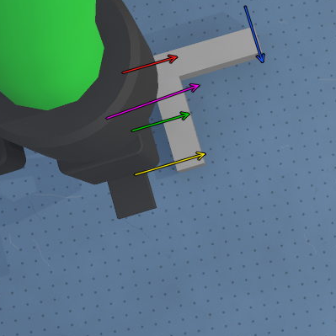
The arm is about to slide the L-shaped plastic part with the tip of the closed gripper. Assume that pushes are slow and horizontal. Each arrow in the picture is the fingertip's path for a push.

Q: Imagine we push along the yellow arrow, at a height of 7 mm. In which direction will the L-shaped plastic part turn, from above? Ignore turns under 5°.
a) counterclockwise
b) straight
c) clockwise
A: a
